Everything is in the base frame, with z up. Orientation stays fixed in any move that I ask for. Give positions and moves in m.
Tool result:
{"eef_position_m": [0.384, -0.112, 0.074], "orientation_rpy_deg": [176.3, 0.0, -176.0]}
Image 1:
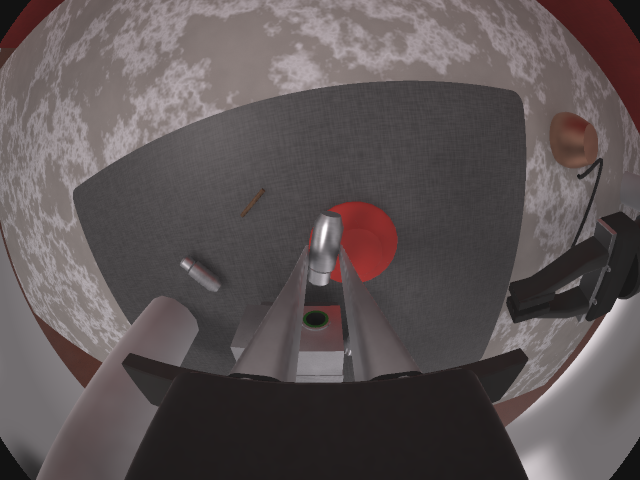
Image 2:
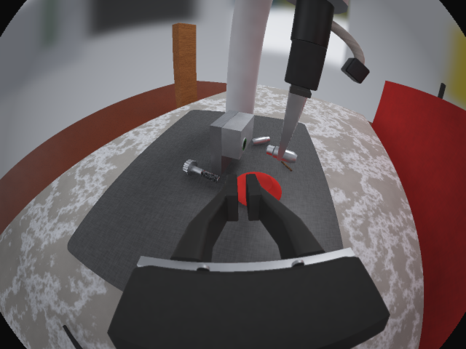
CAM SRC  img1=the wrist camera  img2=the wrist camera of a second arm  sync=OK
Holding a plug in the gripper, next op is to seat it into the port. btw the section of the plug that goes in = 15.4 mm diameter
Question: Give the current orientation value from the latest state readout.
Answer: [176.3, 0.0, -176.0]
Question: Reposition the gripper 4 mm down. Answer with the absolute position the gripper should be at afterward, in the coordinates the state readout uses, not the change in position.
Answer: [0.384, -0.112, 0.070]
